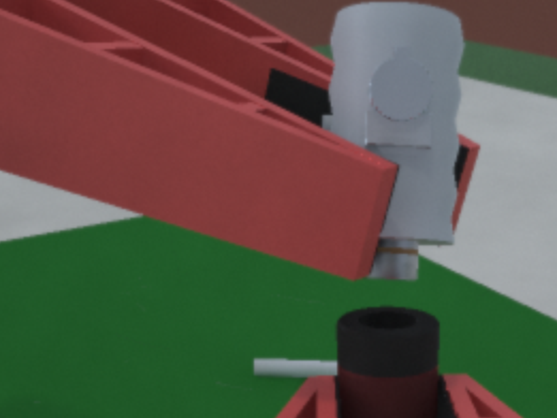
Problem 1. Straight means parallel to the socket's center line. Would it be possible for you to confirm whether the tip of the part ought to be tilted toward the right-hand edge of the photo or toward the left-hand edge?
It ought to be tilted toward the right-hand edge.
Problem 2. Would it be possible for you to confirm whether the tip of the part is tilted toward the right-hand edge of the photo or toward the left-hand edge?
It is tilted toward the left-hand edge.
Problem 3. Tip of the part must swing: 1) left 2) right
2
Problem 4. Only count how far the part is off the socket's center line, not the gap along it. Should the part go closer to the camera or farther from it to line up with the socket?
Farther
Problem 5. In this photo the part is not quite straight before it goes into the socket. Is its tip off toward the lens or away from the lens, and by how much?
Toward the lens, 16°
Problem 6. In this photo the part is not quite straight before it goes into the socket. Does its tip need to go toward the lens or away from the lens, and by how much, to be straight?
Away from the lens, 16°
